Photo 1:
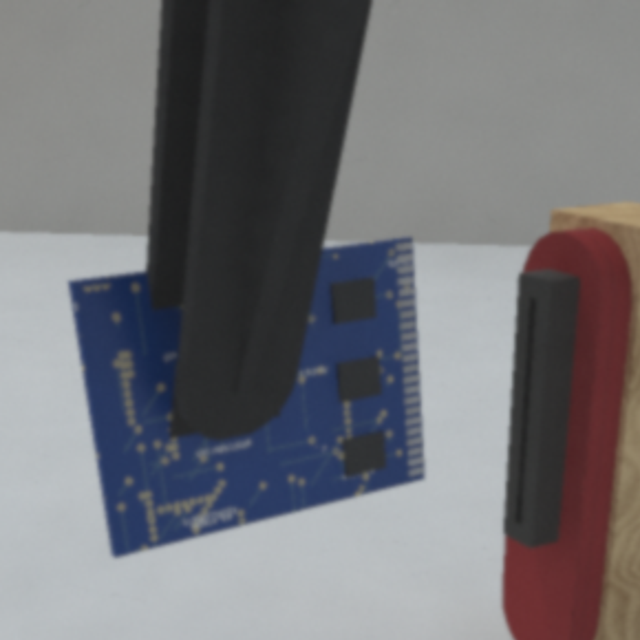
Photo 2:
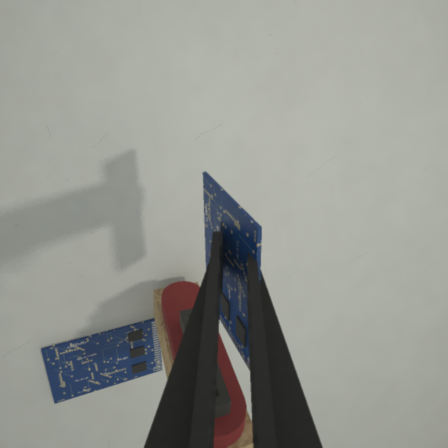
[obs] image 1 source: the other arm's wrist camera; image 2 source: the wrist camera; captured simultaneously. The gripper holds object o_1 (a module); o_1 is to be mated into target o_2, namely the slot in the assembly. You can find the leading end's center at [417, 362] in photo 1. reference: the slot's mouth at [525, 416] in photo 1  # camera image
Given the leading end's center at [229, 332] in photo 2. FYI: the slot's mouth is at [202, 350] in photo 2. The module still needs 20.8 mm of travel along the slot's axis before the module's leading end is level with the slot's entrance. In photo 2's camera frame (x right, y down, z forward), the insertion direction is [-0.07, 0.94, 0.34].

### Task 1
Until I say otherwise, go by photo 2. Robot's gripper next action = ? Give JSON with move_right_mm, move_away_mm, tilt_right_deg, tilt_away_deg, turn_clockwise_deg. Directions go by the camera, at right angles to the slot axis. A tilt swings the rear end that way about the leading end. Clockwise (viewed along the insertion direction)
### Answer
{"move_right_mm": -11.4, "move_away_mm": 8.3, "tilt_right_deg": 4, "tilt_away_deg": 1, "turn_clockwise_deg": 7}
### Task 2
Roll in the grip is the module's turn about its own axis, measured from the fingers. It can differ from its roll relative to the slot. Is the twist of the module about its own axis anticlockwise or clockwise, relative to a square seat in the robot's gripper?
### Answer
anticlockwise
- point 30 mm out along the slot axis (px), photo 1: [397, 440]
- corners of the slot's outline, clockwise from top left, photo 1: [529, 297], [536, 299], [521, 525], [515, 522]
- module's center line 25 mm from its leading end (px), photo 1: [307, 383]
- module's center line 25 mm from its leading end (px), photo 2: [228, 286]
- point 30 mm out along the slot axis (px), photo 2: [205, 299]
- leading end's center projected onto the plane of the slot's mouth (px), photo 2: [226, 368]
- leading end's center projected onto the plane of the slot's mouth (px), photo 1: [505, 348]
